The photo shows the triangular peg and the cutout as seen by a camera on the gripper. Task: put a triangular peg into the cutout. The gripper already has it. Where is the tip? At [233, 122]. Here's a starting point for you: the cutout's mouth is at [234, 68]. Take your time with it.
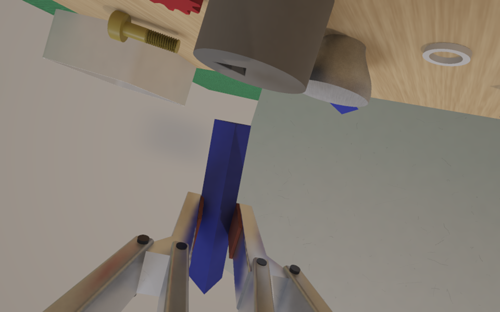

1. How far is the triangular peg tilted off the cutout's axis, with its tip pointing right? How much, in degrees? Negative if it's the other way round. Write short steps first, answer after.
Tip at [233, 122]
50 mm back along its center line: [218, 207]
If it were straight, that would be at [207, 207]
The difference has a component of 11.1 px right
At about 1.74 px/mm, that's 11.1 / 1.74 = 6.4 mm
Its back end leans asin(6.4 / 50) = 7° that way, so its tip points left
Final answer: -7
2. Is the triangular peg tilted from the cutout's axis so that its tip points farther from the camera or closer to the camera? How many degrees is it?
closer, 5°
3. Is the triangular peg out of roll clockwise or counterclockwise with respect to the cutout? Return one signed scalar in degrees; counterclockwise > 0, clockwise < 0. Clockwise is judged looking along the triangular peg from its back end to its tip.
25
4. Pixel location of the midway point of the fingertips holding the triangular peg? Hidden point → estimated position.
[216, 213]
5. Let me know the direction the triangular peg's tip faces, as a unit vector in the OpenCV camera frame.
[0.19, -0.97, -0.14]
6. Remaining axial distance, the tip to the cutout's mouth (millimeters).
31.8 mm
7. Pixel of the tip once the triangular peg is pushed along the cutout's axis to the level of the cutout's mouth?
[251, 68]
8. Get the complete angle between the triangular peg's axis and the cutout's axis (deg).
9°
